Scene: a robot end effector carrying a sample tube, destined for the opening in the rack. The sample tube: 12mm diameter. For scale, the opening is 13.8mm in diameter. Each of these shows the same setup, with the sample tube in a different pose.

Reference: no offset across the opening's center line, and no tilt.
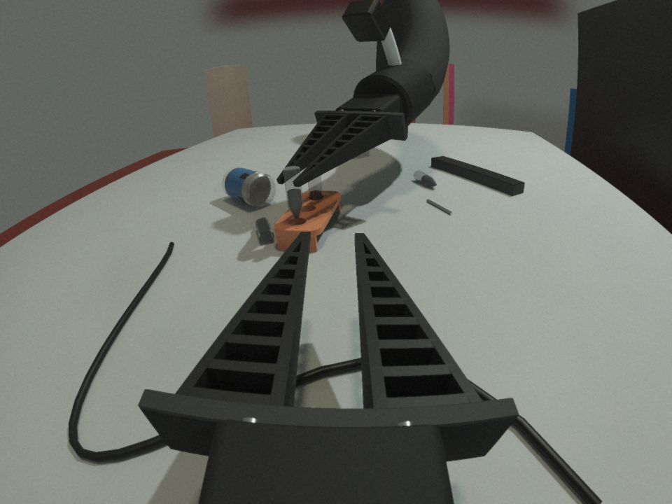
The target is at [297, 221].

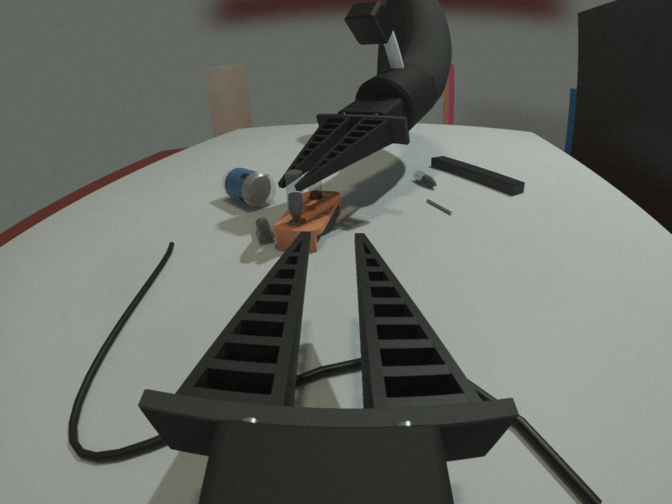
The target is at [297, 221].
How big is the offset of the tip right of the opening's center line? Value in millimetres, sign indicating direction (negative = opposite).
-0.7

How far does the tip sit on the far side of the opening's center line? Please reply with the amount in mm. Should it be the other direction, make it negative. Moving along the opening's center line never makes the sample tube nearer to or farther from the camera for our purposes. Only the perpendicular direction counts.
-2.3

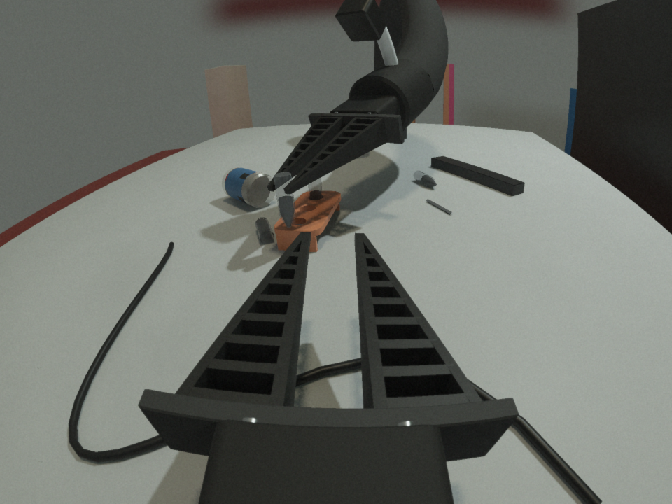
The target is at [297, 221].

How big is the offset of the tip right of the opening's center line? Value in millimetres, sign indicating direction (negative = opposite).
-6.5

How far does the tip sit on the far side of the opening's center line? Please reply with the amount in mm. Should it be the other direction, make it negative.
-11.6

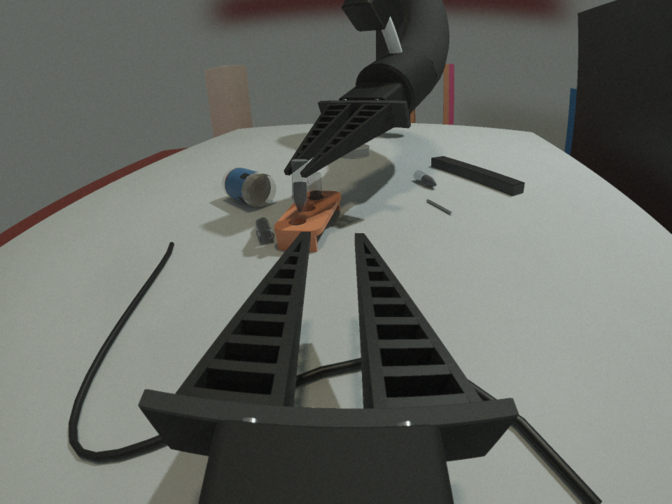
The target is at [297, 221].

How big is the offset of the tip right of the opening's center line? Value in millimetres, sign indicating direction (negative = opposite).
2.8

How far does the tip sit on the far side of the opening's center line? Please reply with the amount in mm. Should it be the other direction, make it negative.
2.9

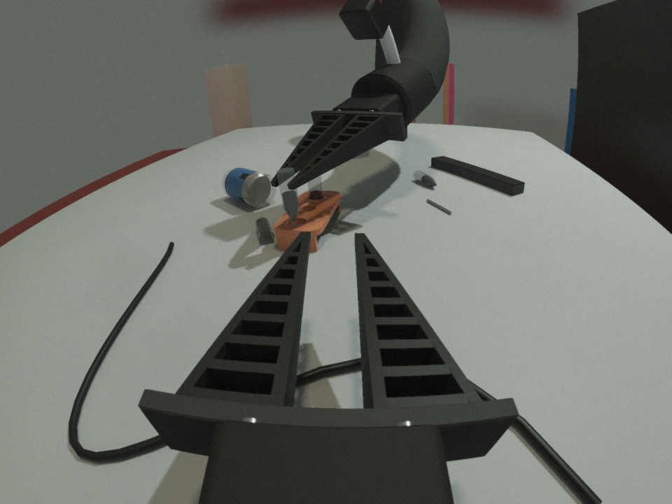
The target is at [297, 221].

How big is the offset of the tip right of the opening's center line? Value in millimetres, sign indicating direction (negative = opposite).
-2.4

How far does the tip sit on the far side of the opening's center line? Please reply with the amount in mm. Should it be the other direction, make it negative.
-7.7

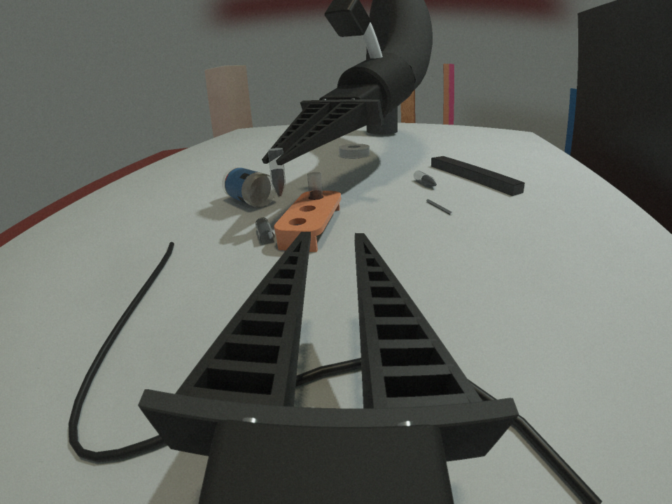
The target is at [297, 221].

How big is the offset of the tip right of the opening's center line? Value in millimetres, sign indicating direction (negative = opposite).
-11.4

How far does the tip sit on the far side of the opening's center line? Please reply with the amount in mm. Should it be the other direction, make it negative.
30.3

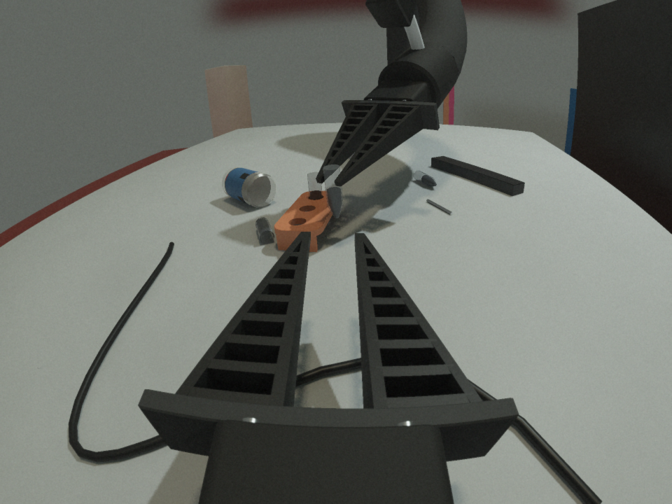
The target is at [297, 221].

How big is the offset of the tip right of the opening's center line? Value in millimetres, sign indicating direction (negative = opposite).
29.9

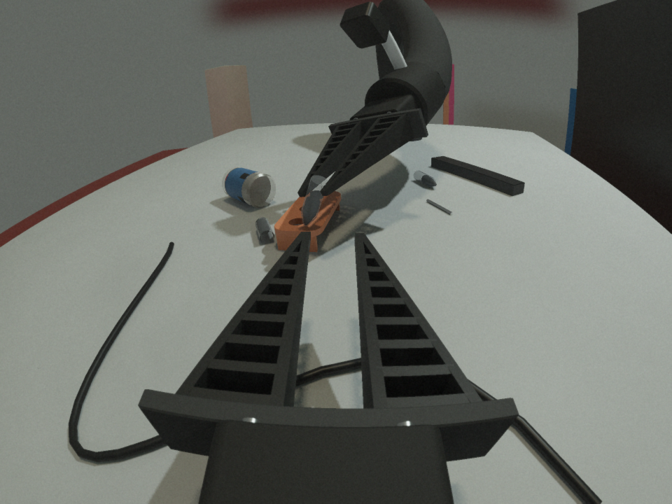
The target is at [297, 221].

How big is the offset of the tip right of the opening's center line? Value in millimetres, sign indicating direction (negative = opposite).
5.7

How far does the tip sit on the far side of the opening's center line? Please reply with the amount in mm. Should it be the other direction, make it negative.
-10.2
